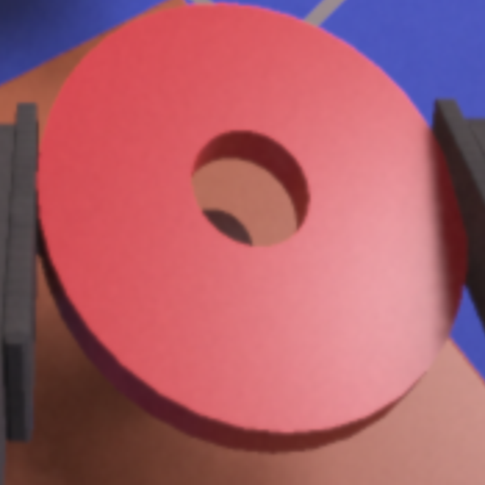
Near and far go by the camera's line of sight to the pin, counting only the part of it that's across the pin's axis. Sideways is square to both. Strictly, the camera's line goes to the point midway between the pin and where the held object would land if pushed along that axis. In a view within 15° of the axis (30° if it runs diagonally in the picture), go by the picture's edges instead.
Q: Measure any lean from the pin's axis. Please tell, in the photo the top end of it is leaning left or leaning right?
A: right
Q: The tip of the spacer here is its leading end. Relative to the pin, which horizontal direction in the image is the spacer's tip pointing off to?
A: Left
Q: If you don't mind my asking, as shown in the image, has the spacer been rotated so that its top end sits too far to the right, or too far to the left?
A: Its top end sits 3° too far to the right.
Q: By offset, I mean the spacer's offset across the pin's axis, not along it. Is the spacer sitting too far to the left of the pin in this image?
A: No
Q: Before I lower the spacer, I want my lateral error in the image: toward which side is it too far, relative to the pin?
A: The right.
